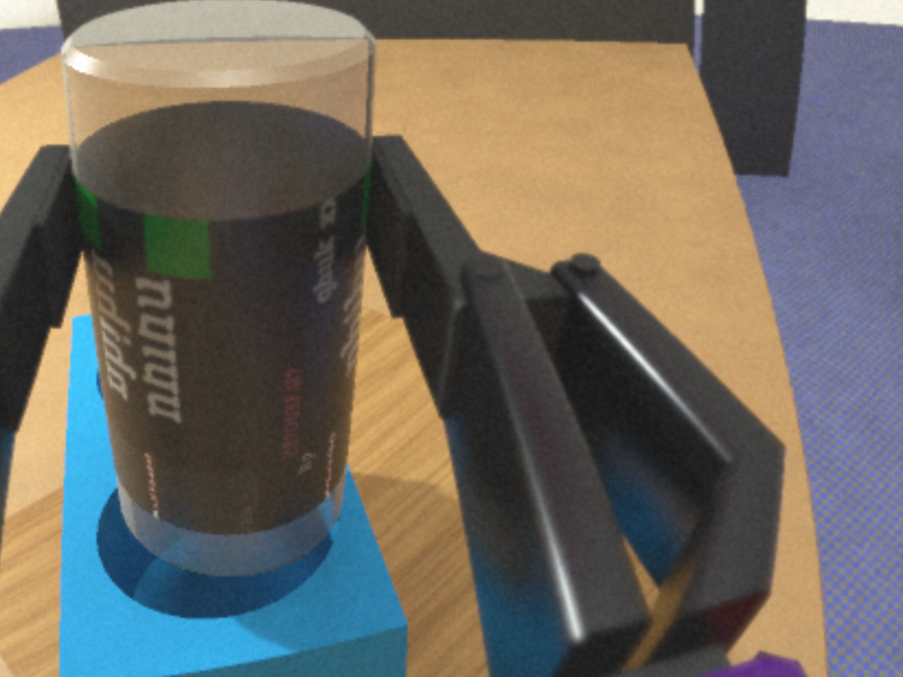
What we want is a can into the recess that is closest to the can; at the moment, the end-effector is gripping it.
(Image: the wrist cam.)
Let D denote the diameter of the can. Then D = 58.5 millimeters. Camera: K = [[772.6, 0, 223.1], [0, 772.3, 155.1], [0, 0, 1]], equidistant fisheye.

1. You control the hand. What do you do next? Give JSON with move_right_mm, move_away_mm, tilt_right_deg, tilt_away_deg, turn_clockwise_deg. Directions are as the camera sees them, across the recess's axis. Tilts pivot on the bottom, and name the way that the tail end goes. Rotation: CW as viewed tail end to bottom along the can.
{"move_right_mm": -5.8, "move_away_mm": 3.2, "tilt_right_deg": -7, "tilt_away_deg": 2, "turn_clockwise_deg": 0}
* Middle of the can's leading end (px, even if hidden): (231, 493)
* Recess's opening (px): (215, 519)
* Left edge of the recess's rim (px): (96, 542)
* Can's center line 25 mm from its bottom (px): (229, 426)
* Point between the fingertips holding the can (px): (222, 188)
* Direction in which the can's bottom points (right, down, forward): [0.03, 0.92, 0.39]
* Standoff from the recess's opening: 12.8 mm
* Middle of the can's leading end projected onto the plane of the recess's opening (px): (238, 522)
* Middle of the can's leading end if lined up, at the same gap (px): (208, 489)
